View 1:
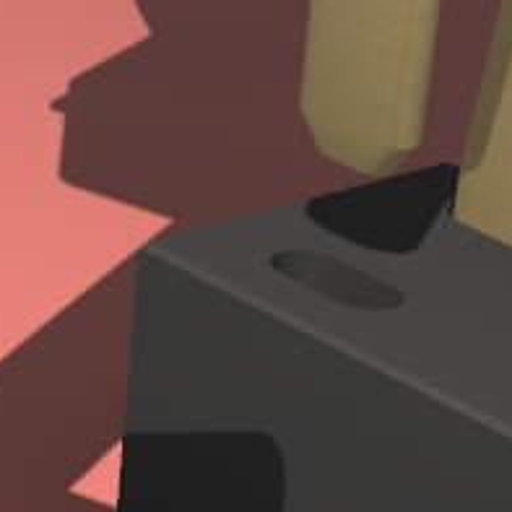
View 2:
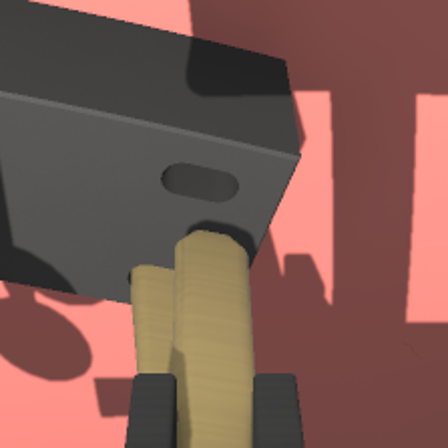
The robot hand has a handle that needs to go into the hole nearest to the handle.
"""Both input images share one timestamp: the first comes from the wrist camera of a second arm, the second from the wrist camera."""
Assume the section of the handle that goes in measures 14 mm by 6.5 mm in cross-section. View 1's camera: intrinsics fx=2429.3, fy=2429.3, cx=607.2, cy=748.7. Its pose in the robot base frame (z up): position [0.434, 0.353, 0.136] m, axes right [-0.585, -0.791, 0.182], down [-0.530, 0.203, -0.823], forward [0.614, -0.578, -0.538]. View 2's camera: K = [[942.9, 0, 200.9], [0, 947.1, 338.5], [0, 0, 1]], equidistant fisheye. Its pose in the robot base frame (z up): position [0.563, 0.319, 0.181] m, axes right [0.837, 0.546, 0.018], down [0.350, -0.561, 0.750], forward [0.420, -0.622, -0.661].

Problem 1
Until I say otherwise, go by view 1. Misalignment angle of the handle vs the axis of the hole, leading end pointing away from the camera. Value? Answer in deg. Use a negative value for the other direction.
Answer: 3

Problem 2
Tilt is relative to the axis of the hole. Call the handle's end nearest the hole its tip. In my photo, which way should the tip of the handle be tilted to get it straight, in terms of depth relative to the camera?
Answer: Toward the camera

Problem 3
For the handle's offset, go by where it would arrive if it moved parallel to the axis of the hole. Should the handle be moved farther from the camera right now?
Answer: No

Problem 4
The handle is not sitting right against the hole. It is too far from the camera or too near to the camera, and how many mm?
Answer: Too far from the camera, by 6 mm.

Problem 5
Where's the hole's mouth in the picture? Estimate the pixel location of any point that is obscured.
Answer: [336, 279]

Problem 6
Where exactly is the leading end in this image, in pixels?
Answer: [355, 159]

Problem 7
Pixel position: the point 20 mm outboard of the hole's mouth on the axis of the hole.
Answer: [361, 91]

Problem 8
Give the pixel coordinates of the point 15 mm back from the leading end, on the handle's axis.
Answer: [373, 17]

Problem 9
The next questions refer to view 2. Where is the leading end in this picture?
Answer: [211, 240]

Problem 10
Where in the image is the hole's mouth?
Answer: [200, 182]

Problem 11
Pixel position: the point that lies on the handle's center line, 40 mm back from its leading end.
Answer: [214, 399]

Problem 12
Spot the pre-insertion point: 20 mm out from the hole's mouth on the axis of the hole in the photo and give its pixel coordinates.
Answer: [202, 252]

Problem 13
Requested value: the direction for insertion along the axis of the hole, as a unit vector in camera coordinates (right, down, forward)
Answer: [-0.02, -0.75, 0.66]

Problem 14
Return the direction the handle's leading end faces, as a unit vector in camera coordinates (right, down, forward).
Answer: [-0.01, -0.72, 0.69]

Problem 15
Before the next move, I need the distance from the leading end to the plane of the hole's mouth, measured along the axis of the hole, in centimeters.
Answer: 1.1 cm

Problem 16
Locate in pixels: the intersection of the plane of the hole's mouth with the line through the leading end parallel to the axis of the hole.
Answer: [209, 203]

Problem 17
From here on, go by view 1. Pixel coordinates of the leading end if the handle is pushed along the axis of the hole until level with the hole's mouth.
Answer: [342, 259]
